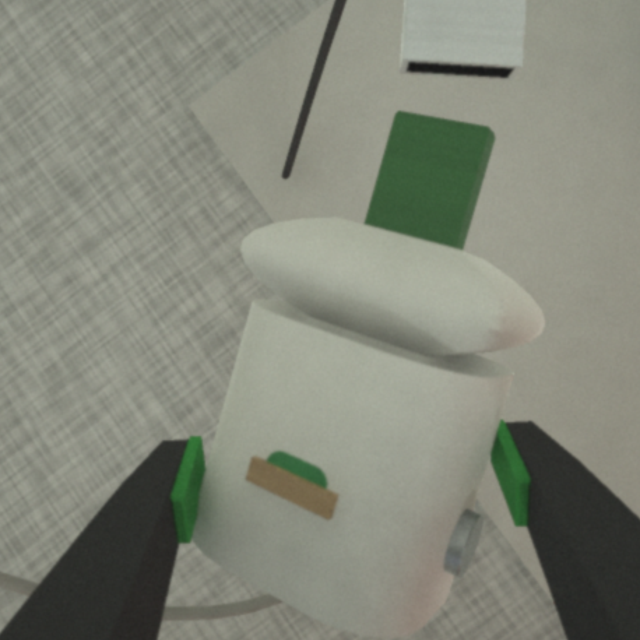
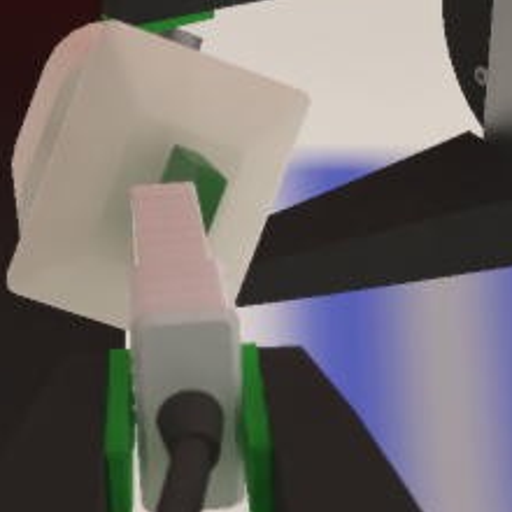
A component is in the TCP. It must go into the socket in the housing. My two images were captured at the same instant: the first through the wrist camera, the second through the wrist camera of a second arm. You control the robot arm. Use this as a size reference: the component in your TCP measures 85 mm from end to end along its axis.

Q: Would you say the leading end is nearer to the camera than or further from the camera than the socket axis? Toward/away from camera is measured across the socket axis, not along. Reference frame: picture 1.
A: Nearer
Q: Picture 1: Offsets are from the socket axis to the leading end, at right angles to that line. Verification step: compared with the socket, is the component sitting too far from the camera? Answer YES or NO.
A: NO
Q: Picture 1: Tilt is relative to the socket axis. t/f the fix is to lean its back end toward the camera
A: true
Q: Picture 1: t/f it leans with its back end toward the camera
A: false
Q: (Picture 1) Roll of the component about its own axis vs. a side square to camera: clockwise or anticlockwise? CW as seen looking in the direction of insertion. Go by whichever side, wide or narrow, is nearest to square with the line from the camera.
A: Anticlockwise
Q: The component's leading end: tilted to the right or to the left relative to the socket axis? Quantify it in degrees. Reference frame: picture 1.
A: Right, 12°
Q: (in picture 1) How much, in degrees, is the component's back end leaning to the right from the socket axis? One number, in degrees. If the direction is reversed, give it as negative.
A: -12
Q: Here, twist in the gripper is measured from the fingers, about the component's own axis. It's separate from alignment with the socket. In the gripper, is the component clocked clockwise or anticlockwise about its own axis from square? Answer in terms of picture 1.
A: Anticlockwise
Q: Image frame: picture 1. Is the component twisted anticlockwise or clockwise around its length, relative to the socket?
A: Anticlockwise
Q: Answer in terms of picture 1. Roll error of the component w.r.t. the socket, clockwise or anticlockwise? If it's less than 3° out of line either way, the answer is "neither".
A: Anticlockwise
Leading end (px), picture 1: [445, 121]
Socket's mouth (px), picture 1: [459, 70]
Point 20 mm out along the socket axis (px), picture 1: [452, 173]
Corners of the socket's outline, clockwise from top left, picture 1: [408, 61], [514, 67], [507, 78], [405, 72]
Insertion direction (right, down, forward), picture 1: [0.07, -1.00, 0.05]
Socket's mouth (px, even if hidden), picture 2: [166, 259]
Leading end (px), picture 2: [191, 236]
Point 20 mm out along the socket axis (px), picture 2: [157, 197]
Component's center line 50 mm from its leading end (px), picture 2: [145, 169]
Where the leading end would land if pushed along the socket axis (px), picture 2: [198, 273]
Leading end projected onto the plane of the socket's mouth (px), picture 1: [449, 61]
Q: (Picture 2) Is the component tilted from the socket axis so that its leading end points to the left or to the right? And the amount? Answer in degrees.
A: Right, 6°
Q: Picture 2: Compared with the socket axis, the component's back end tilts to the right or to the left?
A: Left
